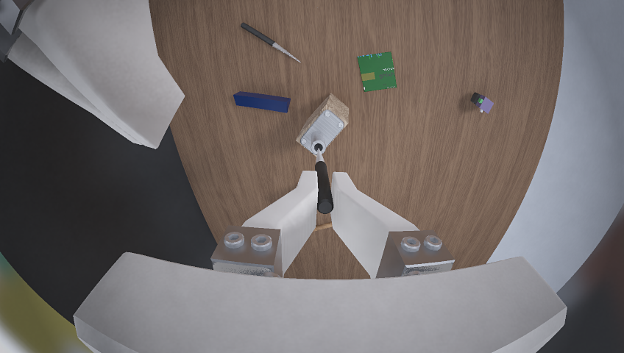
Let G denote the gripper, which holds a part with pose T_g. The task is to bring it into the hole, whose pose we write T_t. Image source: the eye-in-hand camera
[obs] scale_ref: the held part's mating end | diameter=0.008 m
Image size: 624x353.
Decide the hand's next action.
It's lined up and straight, so slide it straight in.
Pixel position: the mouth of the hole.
[318, 147]
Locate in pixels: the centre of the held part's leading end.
[318, 149]
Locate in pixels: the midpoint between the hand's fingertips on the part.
[323, 190]
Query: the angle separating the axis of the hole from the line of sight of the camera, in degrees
15°
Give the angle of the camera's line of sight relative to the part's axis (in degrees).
15°
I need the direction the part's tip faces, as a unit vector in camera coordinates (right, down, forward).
[0.00, -0.37, 0.93]
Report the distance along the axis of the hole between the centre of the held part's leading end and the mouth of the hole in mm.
Unclear from nearly end-on: about 0 to 10 mm. A side view would help.
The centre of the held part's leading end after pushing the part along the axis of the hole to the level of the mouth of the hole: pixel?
[318, 147]
